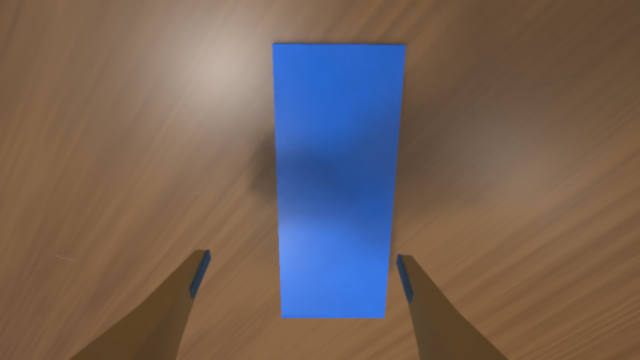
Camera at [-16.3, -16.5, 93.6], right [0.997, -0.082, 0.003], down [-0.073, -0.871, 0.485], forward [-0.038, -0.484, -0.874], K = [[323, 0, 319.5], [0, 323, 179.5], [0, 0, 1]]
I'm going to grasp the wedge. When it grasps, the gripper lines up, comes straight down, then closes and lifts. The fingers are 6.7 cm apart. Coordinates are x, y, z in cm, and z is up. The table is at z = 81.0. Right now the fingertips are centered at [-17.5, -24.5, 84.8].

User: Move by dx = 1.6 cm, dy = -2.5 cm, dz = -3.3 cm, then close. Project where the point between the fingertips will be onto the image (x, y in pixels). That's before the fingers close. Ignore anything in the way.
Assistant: [345, 245]

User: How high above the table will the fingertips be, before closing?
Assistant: 0.5 cm

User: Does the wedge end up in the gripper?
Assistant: Yes
